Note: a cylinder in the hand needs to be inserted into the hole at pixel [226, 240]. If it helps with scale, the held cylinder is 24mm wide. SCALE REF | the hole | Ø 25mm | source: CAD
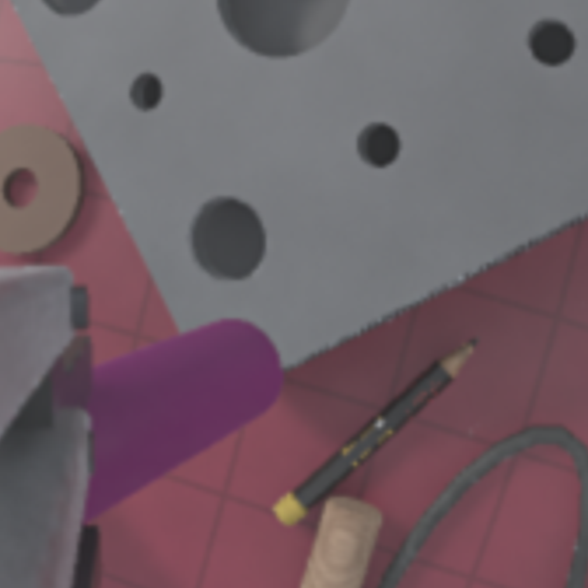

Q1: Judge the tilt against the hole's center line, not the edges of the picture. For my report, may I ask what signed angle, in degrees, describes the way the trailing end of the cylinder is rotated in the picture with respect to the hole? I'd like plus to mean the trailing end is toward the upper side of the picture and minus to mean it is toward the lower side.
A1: -3°
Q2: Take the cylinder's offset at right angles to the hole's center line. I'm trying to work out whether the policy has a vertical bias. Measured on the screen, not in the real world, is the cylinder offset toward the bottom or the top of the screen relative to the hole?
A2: Bottom
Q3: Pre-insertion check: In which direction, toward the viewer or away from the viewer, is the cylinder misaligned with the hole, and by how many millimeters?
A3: Toward the viewer, 23.3 mm
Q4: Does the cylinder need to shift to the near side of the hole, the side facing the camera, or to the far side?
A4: far
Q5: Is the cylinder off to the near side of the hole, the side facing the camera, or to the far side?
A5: near
